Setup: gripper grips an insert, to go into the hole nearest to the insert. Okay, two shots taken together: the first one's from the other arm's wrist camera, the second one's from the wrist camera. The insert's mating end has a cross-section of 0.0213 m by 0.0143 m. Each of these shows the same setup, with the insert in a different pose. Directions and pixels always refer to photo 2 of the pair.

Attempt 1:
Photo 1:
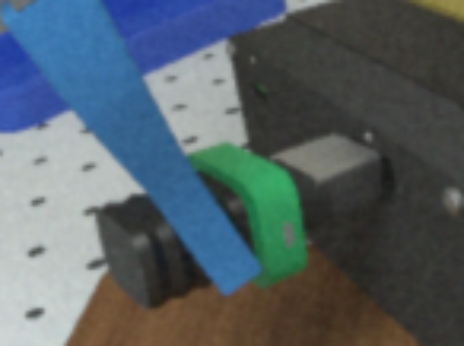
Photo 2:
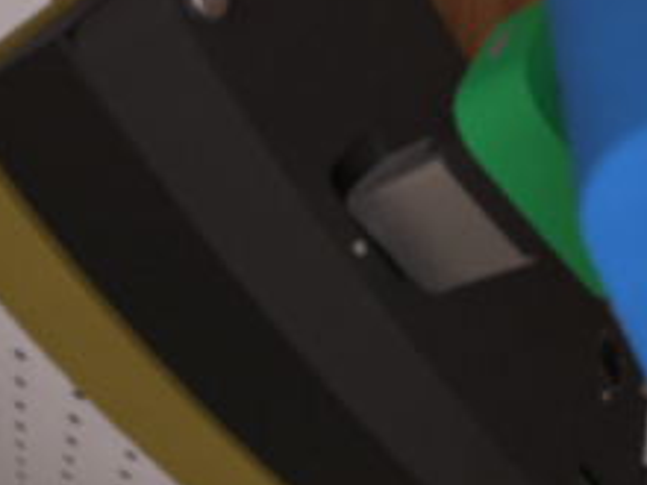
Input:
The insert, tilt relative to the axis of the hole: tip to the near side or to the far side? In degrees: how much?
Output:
9 deg to the far side
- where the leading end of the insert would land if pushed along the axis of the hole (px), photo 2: [389, 224]
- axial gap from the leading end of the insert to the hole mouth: 3 mm

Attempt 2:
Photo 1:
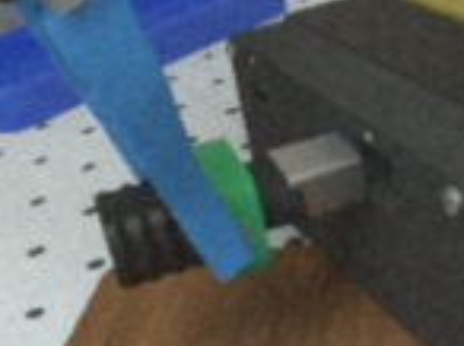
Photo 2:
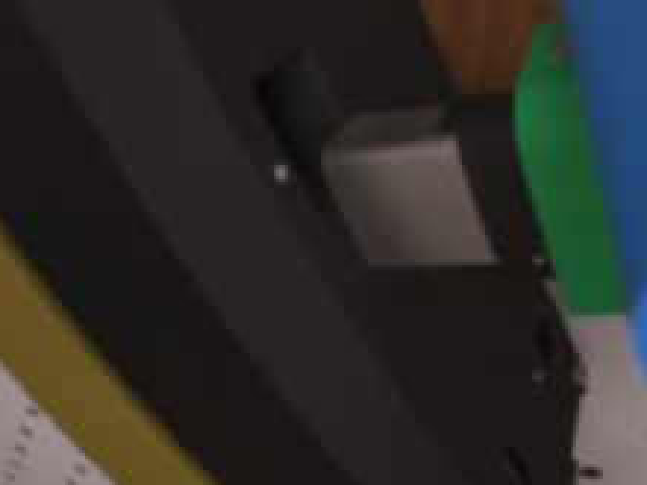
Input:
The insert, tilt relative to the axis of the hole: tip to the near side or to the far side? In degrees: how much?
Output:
3 deg to the near side
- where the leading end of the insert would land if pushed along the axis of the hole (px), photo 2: [352, 187]
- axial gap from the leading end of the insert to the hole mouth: 1 mm

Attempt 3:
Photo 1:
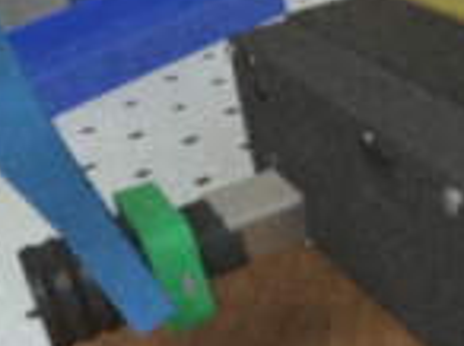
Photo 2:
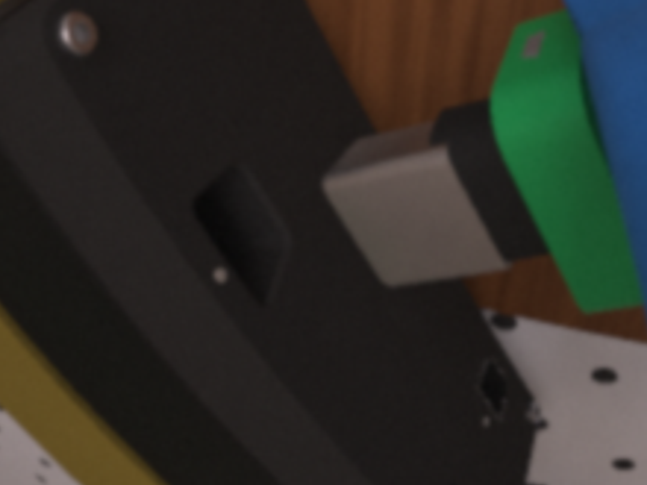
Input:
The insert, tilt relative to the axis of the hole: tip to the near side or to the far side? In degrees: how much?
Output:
0 deg
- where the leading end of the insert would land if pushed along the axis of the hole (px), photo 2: [248, 229]
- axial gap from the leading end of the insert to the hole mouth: 24 mm

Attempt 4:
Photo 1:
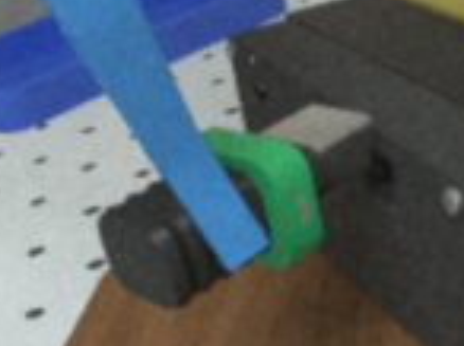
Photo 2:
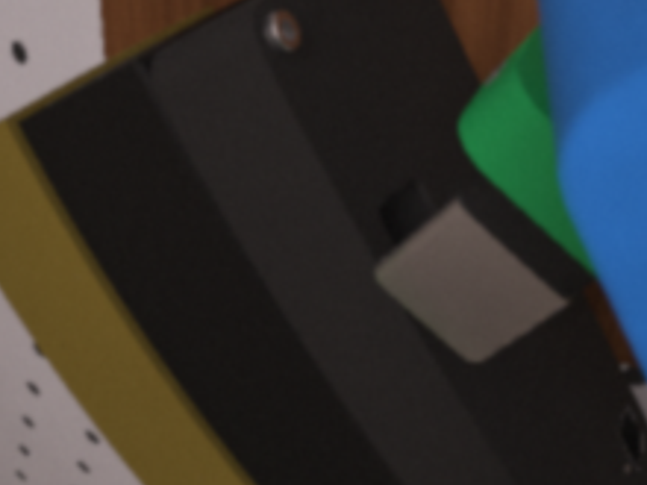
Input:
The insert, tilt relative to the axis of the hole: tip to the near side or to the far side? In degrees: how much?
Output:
11 deg to the far side
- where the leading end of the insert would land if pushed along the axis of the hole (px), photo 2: [409, 301]
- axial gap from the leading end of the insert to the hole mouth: 5 mm
